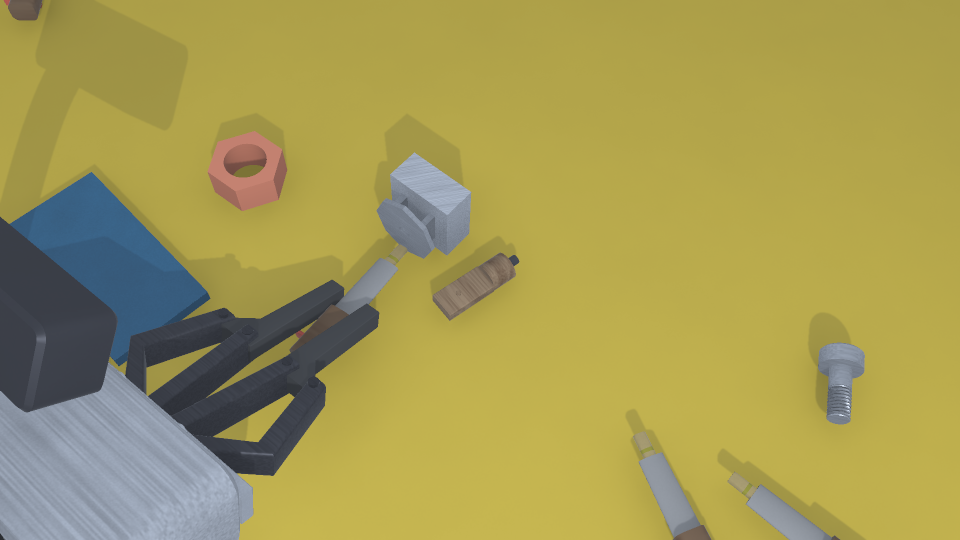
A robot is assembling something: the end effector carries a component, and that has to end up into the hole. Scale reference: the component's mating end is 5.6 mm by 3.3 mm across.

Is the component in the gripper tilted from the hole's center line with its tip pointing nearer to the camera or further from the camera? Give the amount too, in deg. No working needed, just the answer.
2° further

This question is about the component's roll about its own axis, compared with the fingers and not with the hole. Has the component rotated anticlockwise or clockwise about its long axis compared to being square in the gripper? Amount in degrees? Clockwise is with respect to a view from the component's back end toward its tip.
Unclear from this view: probably between 32° clockwise and 7° anticlockwise. I'd look again from closer, or from another side.

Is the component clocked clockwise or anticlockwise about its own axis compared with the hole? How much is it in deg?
Can't tell exactly from this view: probably between 2° anticlockwise and 41° anticlockwise. I'd look again from closer, or from another side.

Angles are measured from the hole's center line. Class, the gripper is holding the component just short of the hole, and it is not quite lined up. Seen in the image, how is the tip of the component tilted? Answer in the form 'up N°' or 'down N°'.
up 4°

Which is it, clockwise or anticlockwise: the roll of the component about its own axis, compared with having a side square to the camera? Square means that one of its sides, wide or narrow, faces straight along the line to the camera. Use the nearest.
anticlockwise

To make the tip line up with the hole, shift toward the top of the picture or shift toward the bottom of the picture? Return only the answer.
up

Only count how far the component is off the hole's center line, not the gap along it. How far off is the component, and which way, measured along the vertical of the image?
5 mm toward the bottom

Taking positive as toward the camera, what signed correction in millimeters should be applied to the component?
+2 mm

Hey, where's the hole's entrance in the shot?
(404, 231)

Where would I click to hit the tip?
(403, 247)

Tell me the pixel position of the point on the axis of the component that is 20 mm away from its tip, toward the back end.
(376, 277)

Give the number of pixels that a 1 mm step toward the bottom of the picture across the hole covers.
2.2

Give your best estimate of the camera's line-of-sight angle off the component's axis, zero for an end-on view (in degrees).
67

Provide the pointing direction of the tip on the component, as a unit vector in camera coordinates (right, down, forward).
[0.57, -0.70, 0.43]

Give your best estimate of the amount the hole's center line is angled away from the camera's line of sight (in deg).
67

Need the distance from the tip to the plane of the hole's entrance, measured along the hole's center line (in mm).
5

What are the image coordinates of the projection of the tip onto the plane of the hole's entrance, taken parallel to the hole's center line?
(410, 240)

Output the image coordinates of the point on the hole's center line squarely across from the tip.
(397, 238)
